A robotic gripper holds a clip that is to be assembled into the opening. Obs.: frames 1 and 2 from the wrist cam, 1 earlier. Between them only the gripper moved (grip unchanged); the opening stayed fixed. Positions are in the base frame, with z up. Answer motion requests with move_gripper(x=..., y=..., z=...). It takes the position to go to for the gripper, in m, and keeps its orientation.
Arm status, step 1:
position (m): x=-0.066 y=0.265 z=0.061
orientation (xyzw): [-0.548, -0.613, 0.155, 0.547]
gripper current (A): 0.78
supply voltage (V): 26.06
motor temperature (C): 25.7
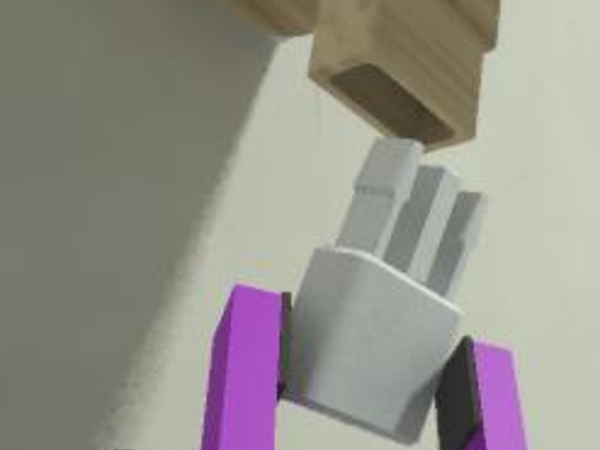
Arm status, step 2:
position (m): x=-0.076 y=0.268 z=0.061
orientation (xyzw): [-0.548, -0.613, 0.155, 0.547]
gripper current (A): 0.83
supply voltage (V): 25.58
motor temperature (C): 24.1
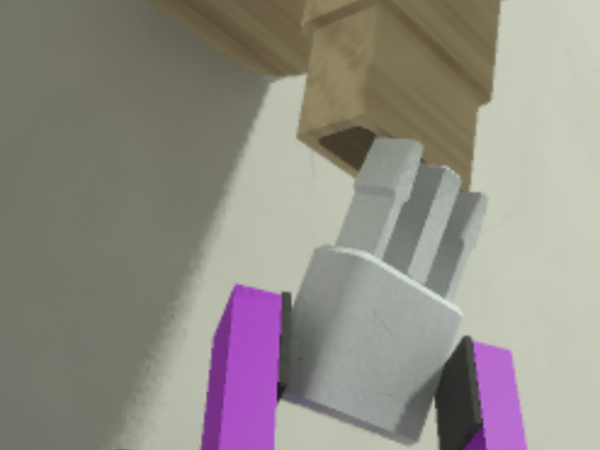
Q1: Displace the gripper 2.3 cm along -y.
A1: move_gripper(x=-0.076, y=0.245, z=0.061)
